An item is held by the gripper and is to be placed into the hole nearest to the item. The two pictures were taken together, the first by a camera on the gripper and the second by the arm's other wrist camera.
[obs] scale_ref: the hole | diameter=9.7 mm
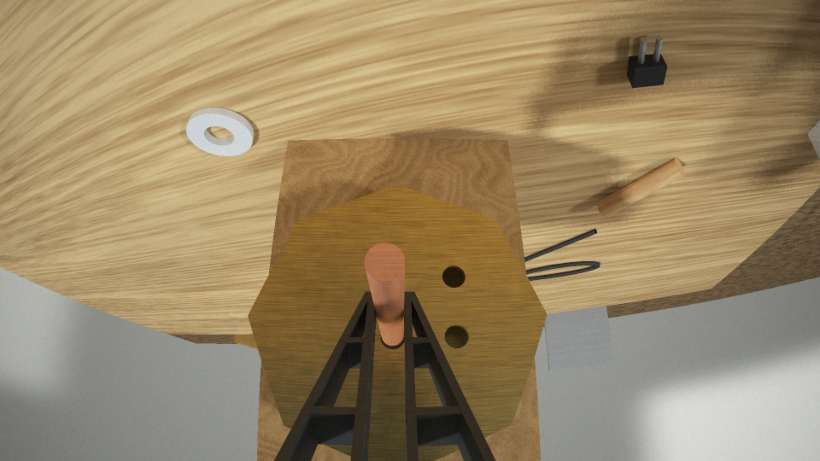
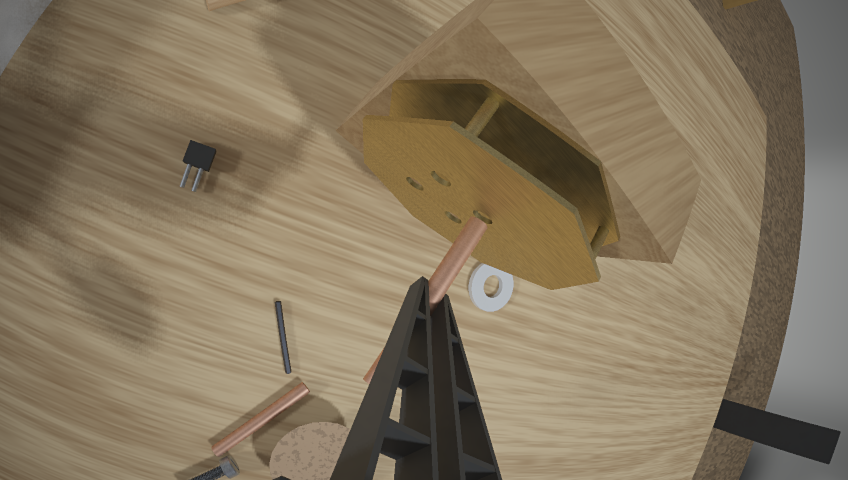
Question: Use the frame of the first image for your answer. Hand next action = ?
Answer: It's lined up and straight, so guide it straight in.
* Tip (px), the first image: (392, 335)
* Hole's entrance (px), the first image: (392, 337)
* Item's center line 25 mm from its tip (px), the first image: (390, 320)
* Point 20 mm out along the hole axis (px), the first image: (391, 326)
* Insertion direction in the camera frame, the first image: [-0.02, 0.43, 0.90]
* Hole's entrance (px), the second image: (482, 217)
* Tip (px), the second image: (478, 222)
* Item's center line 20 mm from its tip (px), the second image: (453, 261)
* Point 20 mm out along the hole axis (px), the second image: (457, 255)
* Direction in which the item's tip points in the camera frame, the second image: [0.54, -0.80, 0.24]
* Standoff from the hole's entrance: 3 mm
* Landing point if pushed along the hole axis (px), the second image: (482, 217)
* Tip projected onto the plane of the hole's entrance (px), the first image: (392, 336)
